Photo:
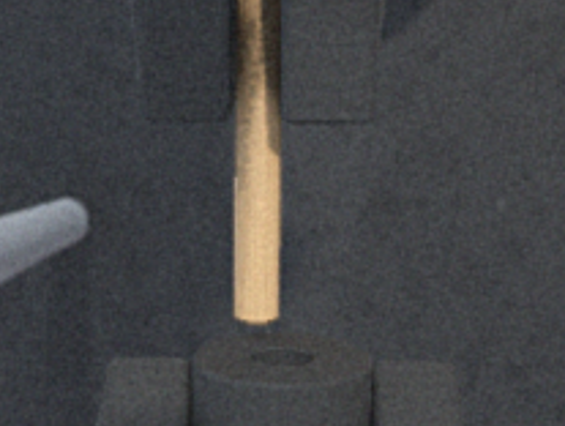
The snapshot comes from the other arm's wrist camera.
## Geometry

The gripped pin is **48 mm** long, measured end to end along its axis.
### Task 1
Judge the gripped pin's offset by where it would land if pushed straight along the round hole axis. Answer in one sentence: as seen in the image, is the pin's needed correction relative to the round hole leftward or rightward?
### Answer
Its needed correction is rightward.

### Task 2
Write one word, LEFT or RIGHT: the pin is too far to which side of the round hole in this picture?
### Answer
LEFT

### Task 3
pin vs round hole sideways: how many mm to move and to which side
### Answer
3 mm, right

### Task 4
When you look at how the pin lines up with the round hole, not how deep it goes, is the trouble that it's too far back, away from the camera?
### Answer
Yes

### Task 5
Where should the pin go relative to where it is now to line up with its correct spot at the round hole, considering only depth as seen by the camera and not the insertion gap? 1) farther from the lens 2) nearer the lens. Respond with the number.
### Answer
2

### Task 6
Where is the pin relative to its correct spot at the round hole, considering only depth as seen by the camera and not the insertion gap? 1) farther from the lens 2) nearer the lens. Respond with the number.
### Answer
1
